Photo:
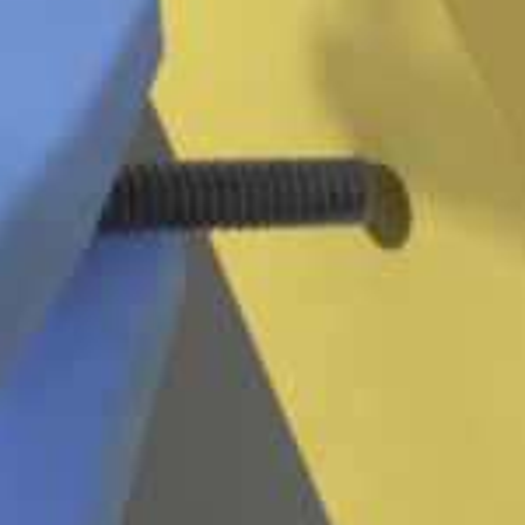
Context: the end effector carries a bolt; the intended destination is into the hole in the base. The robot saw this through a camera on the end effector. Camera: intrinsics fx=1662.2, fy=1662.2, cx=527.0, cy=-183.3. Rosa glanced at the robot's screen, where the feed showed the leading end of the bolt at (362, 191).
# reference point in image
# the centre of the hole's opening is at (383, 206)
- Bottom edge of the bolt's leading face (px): (364, 226)
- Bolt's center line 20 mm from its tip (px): (129, 197)
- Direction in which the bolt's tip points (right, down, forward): [0.86, 0.09, 0.50]
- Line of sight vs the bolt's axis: 65 degrees

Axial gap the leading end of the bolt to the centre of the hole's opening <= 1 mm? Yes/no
Yes
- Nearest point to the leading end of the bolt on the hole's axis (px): (375, 208)
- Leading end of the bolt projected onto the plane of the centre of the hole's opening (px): (370, 189)

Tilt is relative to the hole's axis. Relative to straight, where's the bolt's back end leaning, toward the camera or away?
It's leaning away from the camera.

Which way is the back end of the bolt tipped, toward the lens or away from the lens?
Away from the lens

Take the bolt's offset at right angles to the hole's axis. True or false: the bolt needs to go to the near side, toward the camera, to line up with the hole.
True

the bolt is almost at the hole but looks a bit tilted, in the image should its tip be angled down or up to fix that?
its tip should be angled up.
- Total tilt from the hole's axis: 16 degrees
